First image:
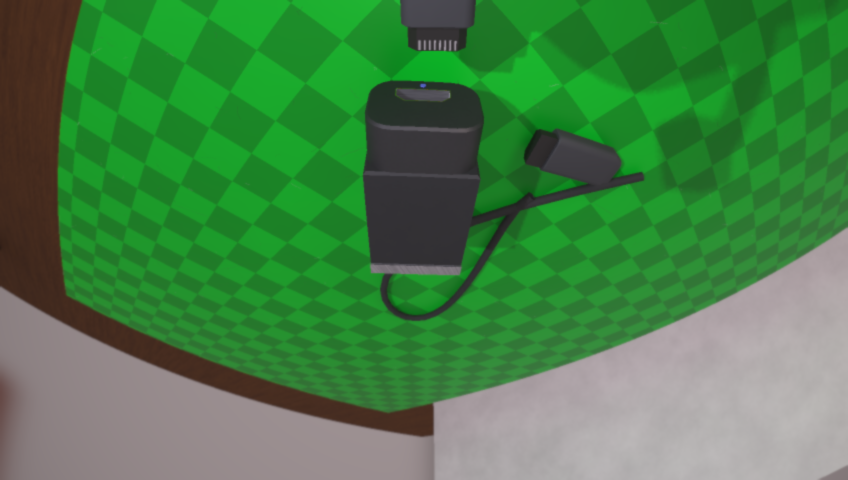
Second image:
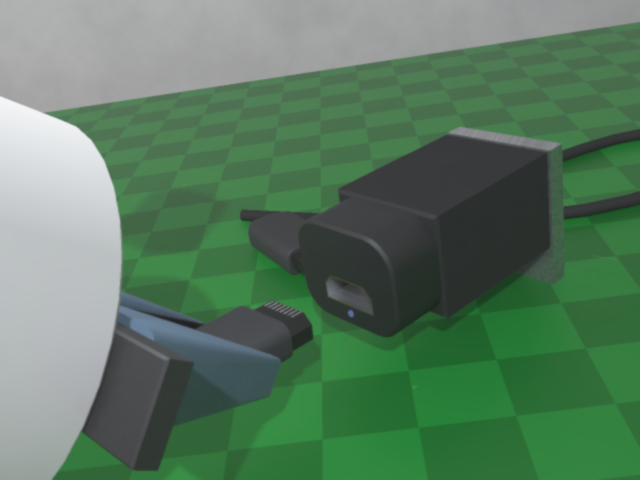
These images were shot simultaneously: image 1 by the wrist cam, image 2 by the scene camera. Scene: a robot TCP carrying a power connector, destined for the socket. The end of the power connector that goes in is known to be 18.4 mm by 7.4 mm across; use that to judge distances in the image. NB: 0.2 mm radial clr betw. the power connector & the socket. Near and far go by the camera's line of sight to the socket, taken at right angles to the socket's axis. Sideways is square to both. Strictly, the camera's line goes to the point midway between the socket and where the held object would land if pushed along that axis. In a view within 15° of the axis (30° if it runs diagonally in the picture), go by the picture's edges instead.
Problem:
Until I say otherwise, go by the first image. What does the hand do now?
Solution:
Swing the power connector's rear end 3° to the right and 4° further from the camera, pivoting on its tip. Move the power connector 3.4 mm to the left and 0.9 mm further from the camera. Then guide it straight in.
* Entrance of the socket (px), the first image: (423, 94)
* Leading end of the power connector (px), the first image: (436, 46)
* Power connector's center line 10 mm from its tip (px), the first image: (437, 18)
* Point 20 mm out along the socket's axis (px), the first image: (426, 43)
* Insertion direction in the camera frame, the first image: [-0.05, 0.62, 0.78]
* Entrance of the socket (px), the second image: (348, 293)
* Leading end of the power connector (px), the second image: (289, 317)
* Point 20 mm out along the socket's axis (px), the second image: (296, 325)
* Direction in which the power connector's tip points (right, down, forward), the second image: [0.70, -0.34, 0.62]
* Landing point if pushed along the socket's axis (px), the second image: (339, 287)
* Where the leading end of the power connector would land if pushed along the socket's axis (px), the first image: (432, 96)
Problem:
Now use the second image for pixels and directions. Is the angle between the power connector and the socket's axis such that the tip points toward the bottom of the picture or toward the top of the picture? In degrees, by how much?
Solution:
Down, 1°
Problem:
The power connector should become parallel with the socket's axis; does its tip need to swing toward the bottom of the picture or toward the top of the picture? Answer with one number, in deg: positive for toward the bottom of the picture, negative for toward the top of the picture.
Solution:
-1
